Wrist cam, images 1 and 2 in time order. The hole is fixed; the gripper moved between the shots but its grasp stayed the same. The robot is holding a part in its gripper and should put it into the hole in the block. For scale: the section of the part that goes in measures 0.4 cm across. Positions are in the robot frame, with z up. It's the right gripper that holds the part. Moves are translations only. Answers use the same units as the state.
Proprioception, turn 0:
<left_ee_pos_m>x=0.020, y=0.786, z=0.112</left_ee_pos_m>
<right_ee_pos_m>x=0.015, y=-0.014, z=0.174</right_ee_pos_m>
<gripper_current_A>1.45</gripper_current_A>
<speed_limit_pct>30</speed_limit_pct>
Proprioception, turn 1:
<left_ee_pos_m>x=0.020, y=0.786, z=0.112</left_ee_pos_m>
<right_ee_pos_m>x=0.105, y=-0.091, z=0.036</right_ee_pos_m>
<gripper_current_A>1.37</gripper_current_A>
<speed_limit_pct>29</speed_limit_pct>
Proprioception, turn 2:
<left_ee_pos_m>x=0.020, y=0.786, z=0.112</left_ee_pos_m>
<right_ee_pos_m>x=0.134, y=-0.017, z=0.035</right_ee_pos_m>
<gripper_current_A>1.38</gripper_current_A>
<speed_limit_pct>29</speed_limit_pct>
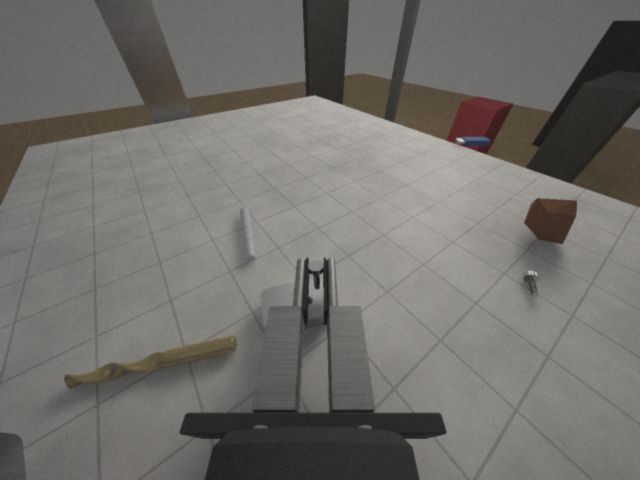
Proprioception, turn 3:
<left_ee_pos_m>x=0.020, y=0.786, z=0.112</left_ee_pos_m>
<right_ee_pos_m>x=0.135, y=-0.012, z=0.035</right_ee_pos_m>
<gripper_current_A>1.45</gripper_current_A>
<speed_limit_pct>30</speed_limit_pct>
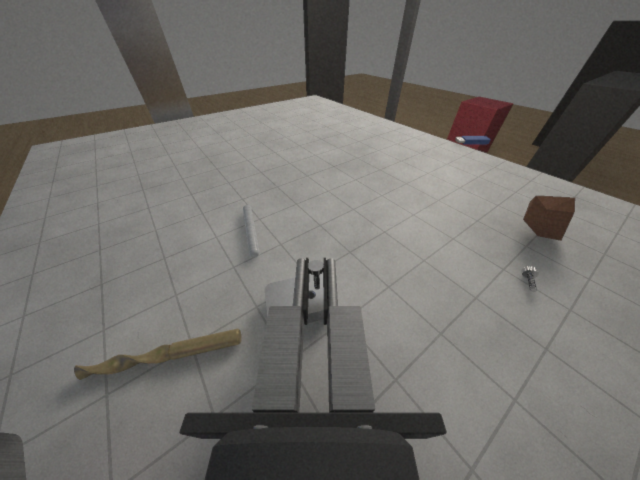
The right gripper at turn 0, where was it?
x=0.015, y=-0.014, z=0.174
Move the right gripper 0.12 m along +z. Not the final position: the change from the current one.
x=0.000, y=0.000, z=0.120
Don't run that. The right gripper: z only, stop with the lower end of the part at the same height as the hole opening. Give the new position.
x=0.135, y=-0.012, z=0.026
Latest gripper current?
1.45 A
